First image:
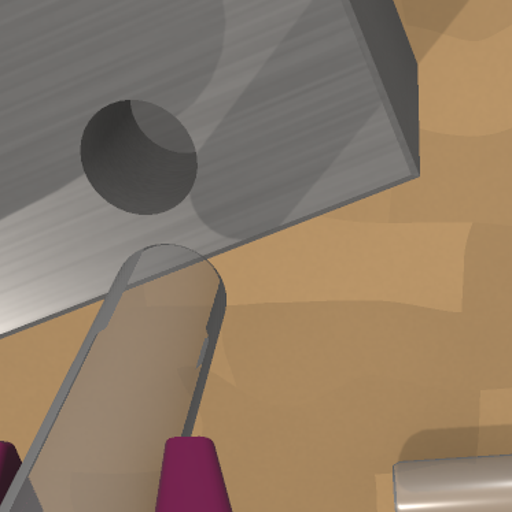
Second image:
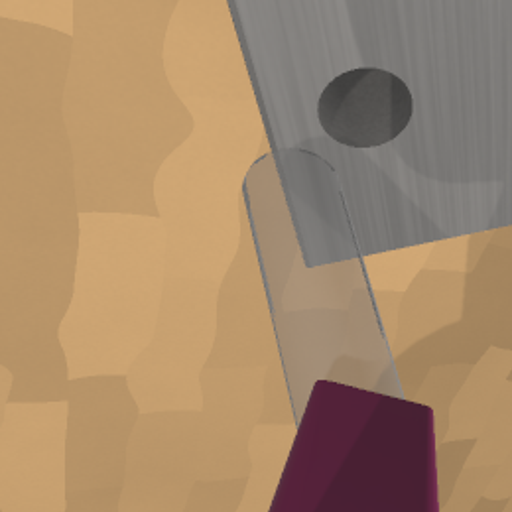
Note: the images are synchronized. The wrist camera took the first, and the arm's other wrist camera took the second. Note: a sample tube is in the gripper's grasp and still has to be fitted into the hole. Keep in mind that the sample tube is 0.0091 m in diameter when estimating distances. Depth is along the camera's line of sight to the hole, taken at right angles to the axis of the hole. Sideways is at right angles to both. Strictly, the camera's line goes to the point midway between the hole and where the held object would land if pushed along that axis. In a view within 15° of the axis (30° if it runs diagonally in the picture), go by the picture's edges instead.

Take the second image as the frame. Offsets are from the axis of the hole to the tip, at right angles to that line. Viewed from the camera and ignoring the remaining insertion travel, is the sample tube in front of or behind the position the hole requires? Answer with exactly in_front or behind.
in_front

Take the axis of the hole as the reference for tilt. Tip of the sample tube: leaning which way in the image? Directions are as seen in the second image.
Right

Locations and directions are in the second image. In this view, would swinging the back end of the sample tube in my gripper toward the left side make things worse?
Yes

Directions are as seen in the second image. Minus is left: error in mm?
-9 mm
